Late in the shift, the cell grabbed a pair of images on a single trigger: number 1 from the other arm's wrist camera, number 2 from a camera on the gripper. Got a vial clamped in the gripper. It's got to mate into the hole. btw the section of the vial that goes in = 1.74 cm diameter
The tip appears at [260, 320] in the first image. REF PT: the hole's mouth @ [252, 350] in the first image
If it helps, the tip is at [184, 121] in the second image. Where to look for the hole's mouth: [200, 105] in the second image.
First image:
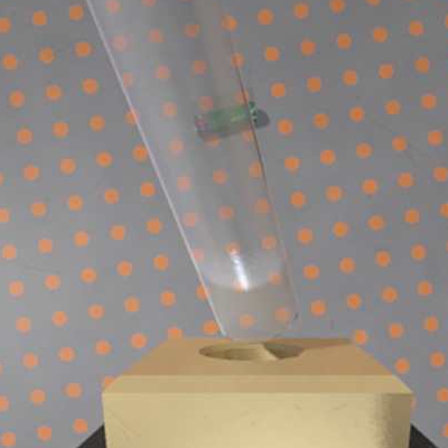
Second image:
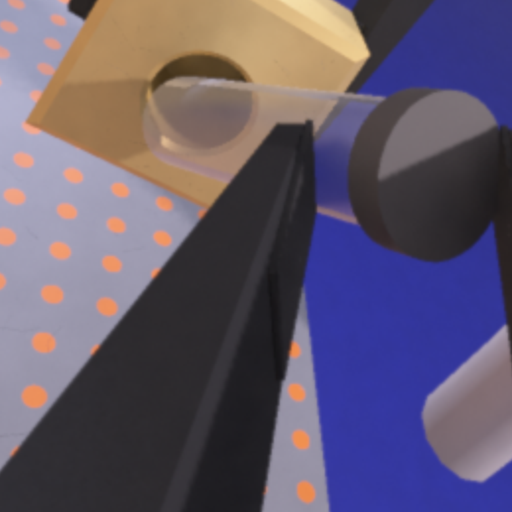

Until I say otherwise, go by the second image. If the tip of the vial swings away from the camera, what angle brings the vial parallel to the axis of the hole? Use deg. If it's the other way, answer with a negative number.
-22

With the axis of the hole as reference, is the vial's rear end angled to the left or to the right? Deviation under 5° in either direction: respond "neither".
right

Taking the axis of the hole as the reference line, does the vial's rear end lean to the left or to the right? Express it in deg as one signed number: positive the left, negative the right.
-25

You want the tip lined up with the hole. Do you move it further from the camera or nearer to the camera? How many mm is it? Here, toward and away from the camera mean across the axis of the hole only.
nearer, 1.2 mm

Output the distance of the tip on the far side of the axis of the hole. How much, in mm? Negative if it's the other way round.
1.2

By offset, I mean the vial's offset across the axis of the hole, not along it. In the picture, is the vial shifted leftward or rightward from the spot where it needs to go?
It's shifted leftward.

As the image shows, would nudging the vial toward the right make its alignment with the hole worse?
No

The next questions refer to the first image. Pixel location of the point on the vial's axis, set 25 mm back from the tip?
[223, 208]

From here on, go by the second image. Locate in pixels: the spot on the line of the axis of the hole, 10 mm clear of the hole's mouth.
[197, 125]

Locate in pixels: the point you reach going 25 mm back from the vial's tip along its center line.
[248, 134]

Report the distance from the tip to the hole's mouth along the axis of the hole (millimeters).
6.2 mm

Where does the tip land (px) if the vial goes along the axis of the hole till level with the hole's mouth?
[187, 108]

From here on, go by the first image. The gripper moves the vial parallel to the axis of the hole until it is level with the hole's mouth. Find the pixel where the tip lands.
[260, 348]
